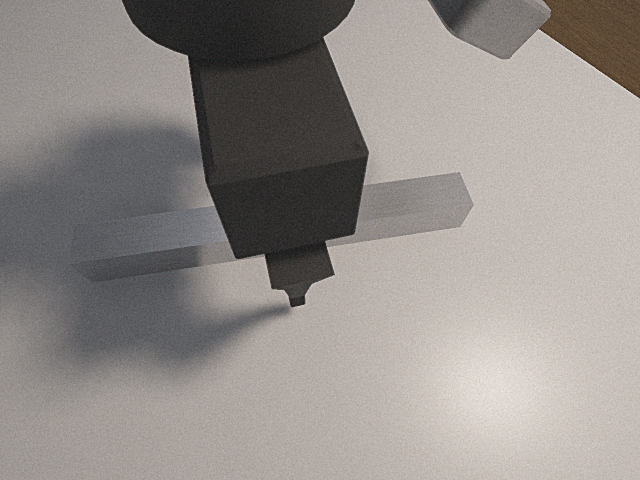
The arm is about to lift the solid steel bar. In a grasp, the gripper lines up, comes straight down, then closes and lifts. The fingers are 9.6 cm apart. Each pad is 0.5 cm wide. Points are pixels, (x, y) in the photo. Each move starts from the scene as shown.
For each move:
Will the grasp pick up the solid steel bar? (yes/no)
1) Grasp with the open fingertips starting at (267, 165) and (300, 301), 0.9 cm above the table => yes
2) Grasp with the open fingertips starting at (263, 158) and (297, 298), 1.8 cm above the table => yes
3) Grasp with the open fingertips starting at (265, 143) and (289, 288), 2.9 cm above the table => no
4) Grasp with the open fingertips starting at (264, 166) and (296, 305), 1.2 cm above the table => yes
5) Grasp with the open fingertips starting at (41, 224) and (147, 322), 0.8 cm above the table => no
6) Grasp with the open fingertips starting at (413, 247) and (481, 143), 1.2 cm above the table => no
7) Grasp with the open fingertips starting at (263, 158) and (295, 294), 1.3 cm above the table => yes
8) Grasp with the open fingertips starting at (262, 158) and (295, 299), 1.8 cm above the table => yes
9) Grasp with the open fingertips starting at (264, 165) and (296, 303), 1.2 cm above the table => yes
